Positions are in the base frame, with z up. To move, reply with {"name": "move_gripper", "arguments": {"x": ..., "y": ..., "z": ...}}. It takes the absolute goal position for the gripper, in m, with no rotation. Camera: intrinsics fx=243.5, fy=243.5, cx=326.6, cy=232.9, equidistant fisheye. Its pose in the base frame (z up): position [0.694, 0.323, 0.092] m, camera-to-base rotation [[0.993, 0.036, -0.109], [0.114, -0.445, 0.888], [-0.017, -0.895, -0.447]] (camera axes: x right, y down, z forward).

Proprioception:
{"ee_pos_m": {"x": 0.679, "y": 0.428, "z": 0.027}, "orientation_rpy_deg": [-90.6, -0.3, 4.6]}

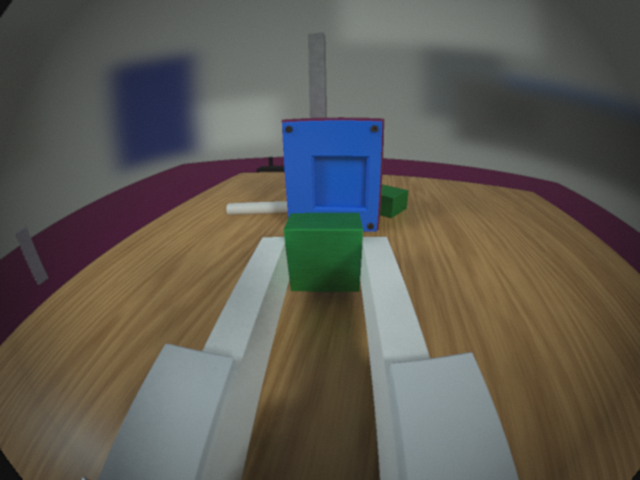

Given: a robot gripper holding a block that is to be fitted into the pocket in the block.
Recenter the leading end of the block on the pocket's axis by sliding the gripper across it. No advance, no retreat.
{"name": "move_gripper", "arguments": {"x": 0.683, "y": 0.428, "z": 0.044}}
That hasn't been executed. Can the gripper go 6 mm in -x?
{"name": "move_gripper", "arguments": {"x": 0.673, "y": 0.428, "z": 0.027}}
